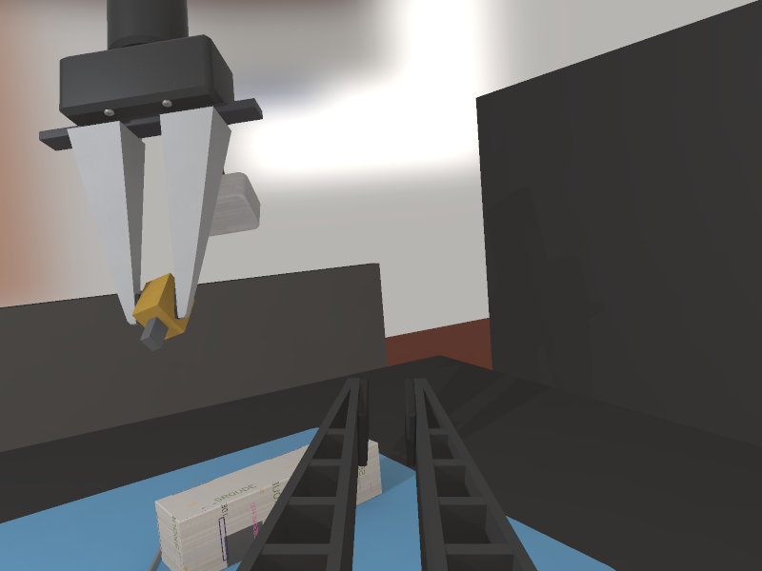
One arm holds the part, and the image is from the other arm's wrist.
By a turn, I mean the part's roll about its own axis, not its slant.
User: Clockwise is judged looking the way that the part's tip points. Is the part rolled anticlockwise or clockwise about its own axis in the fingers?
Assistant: clockwise
